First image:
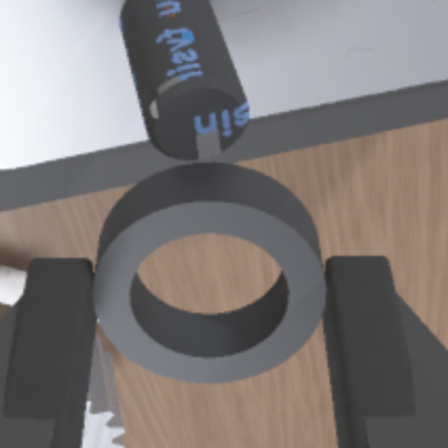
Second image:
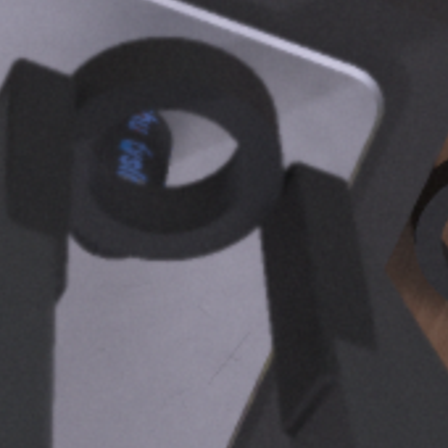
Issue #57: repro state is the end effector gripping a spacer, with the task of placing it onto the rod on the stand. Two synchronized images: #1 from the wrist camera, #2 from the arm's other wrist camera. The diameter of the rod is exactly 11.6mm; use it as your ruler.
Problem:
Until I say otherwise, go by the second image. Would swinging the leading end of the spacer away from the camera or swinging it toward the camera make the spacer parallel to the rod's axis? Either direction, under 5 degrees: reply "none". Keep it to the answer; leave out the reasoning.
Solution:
Away
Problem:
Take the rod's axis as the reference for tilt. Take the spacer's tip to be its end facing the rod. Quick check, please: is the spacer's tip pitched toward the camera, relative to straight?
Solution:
Yes
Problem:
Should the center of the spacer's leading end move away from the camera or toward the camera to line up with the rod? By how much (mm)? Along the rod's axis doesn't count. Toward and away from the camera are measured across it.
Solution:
Away, 15.7 mm
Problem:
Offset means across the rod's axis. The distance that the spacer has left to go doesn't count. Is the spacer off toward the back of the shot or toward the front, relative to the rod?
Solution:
Toward the front
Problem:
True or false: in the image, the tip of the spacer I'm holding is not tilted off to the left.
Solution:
False
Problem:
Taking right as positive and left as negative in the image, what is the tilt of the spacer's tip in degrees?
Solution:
-8°
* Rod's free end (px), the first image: (199, 124)
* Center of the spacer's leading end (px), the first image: (209, 255)
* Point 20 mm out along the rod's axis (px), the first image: (239, 254)
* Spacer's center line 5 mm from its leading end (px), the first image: (209, 281)
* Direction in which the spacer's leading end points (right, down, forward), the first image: [0.03, -0.56, 0.83]
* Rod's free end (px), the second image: (110, 220)
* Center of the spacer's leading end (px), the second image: (163, 127)
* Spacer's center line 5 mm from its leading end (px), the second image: (164, 156)
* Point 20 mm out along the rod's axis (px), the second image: (88, 313)
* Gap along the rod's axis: 4.2 mm
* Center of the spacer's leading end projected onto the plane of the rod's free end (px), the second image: (166, 111)
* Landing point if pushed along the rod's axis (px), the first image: (202, 230)
